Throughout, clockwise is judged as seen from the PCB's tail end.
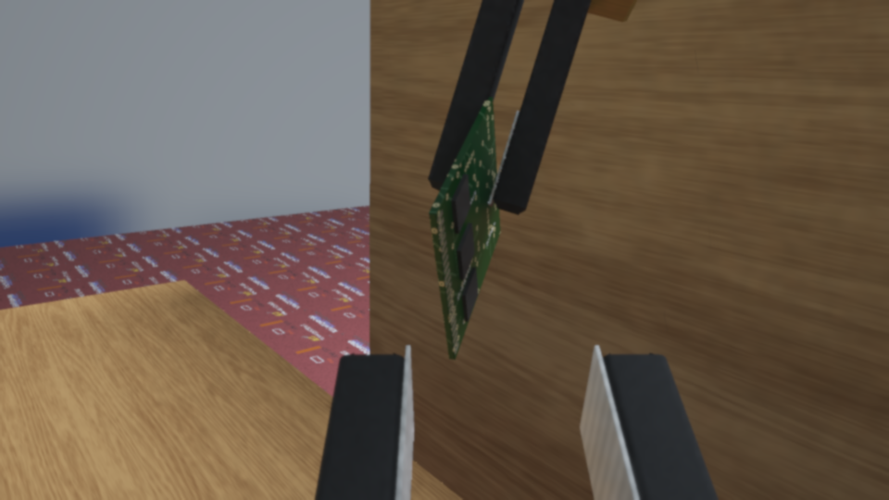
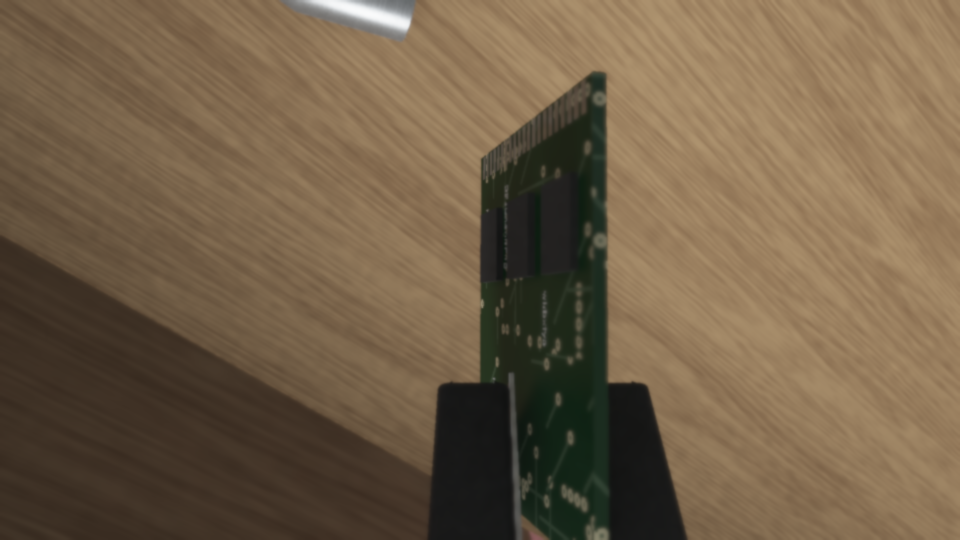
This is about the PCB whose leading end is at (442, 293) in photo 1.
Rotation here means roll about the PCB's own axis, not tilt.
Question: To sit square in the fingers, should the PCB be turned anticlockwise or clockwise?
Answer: Anticlockwise
